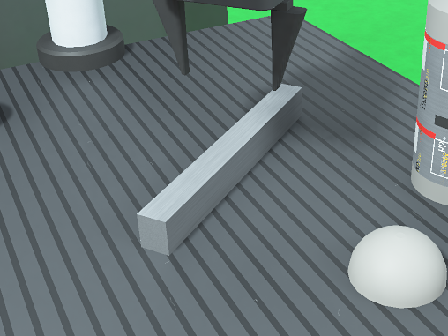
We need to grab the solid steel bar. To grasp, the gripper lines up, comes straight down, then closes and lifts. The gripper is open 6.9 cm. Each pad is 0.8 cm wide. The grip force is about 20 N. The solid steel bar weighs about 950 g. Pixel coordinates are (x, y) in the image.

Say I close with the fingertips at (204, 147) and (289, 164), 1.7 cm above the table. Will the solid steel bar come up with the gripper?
No.
